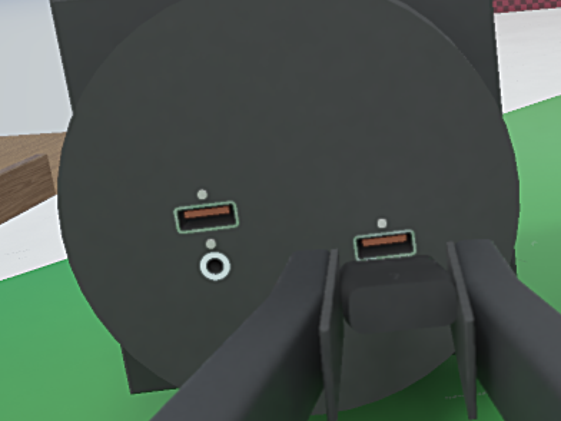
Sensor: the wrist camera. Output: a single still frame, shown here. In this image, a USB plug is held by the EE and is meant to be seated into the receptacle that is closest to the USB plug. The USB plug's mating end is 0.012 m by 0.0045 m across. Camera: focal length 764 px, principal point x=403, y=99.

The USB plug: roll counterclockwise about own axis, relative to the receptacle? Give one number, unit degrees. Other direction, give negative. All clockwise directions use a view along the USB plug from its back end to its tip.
-3
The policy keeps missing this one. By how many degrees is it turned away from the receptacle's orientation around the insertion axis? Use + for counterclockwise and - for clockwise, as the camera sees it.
-3°
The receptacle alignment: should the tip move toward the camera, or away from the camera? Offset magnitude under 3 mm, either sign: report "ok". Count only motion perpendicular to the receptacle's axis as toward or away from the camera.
ok
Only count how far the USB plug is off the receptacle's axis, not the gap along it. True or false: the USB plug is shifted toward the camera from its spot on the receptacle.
False
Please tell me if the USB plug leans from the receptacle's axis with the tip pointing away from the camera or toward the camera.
Away
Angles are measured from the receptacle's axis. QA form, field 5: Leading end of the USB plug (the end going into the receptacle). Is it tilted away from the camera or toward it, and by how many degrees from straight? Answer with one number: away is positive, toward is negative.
15°
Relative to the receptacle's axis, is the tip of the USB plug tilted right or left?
Left
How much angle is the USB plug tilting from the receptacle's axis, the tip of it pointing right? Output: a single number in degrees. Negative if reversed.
-4
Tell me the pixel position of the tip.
x=383, y=268
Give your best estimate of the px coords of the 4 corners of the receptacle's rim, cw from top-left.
x=355, y=238, x=411, y=231, x=414, y=252, x=358, y=259
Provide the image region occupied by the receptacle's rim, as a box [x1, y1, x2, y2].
[355, 231, 414, 259]
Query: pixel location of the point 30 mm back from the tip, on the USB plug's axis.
x=397, y=295
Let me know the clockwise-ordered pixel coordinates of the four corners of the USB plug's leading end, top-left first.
x=354, y=260, x=411, y=255, x=412, y=277, x=355, y=282
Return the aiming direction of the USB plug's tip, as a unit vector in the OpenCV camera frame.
[-0.11, 0.07, 0.99]
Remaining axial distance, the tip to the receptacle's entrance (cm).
1.1 cm
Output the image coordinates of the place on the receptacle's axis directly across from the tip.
x=385, y=265
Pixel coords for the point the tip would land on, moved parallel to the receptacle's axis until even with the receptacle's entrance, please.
x=383, y=248
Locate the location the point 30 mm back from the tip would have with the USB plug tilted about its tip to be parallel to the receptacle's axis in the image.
x=385, y=341
